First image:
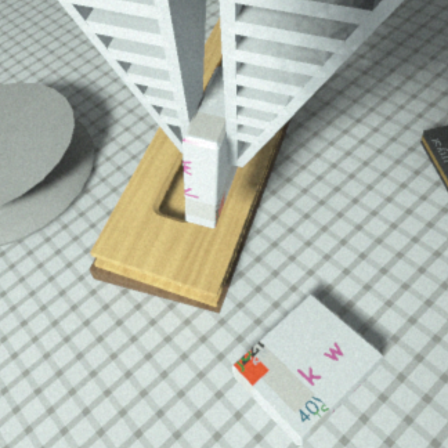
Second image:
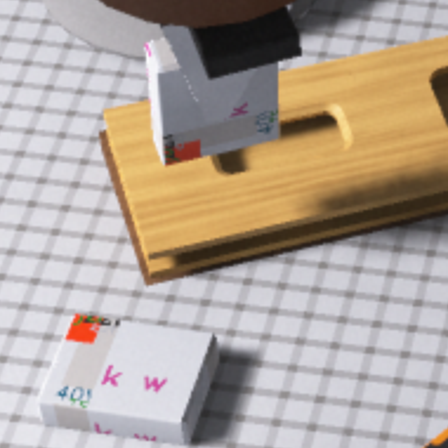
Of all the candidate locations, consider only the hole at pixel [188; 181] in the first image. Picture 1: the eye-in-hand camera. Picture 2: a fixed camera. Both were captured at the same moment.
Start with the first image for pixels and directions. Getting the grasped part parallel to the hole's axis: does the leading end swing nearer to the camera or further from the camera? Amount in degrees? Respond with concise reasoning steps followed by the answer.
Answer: If it were straight, the grasped part would be seen about 36° from end-on
It's seen about 37° from end-on
Its tail end leans 37 - 36 = 1° further from the camera, so its leading end points nearer to the camera
So: 1 degree further
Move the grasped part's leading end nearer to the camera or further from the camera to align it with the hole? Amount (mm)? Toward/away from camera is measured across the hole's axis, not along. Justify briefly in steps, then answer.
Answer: The first image: leading end at (214, 189), hole at (188, 181)
The second image: leading end at (216, 140), hole at (279, 138)
Let g be the gap along the axis, d the offset away from the first image's camera, and s the offset to the right in the first image
s ≈ 8.4 mm
In the first image it looks -2.9 mm out along the axis: 0.6 g + 0.8 d - 0.03 s = -2.9
In the second image it looks -14.2 mm across the axis (right is positive): 0.82 d + 0.57 s = -14.2
Solving: g = 26.5 mm, d = -23.2 mm
So: 23.2 mm further
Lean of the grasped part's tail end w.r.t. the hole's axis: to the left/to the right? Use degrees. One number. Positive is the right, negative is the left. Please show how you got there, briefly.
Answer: Leading end at (214, 189)
30 mm back along its center line: (217, 115)
If it were straight, that would be at (215, 117)
The difference has a component of 1.7 px to the right
At about 4.07 px/mm, that's 1.7 / 4.07 = 0.4 mm
Its tail end leans asin(0.4 / 30) = 1° that way, so its leading end points to the left
So: 1
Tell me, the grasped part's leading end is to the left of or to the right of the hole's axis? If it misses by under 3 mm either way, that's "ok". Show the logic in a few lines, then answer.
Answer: Leading end at (214, 189), hole at (188, 181)
Gap along the axis ≈ 26.0 mm
Pushed straight in, it lands at (213, 235)
Its miss has a component of 24.0 px to the right
Scale that way ≈ 2.85 px/mm
Offset = 24.0 / 2.85 = 8.4 mm
So: Right
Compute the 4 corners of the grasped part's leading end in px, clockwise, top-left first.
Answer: (215, 155), (237, 161), (213, 227), (189, 220)
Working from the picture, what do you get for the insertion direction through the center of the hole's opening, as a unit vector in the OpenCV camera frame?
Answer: [0.02, 0.54, 0.84]
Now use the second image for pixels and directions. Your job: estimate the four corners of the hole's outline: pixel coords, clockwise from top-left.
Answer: (210, 132), (333, 105), (348, 145), (223, 173)
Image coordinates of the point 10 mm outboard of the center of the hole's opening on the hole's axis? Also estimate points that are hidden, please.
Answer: (278, 113)
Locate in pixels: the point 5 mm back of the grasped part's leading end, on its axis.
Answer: (216, 126)
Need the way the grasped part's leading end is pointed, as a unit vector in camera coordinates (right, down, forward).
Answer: [-0.12, 0.52, 0.85]
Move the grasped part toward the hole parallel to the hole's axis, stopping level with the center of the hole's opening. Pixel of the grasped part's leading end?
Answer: (223, 207)
